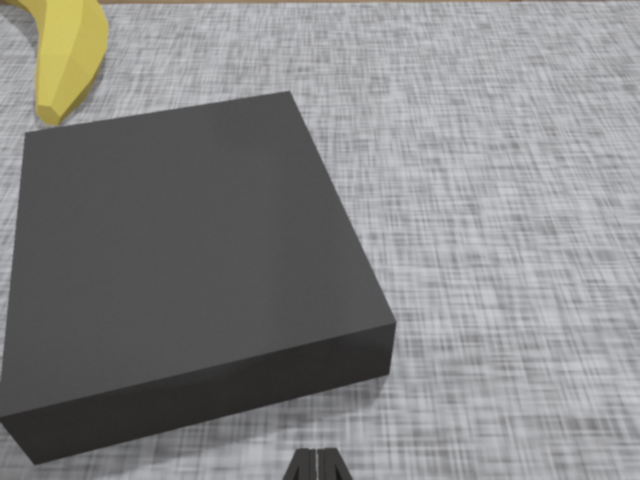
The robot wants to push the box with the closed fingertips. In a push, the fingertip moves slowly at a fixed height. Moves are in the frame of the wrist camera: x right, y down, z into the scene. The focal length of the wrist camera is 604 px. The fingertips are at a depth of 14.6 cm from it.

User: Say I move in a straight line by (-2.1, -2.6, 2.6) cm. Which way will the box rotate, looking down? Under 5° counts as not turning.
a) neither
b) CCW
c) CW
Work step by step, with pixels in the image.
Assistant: The push goes from (316, 458) to (244, 333).
In the image, it goes mostly up.
The center of mass is at (187, 240).
The push's line passes through the center of mass.
Pushing up, through the center of mass, slides it with almost no turn.
Answer: a

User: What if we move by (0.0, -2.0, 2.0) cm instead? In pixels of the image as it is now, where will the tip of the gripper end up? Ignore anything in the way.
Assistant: (317, 360)
